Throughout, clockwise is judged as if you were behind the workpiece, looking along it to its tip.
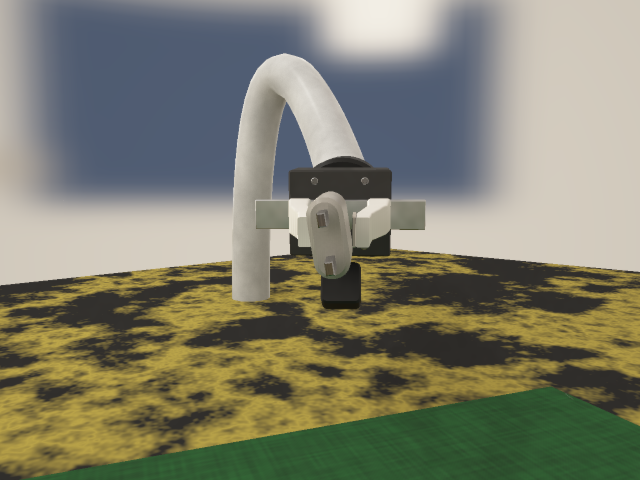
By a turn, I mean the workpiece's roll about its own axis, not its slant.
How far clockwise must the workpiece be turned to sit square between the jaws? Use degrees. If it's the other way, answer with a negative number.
-9
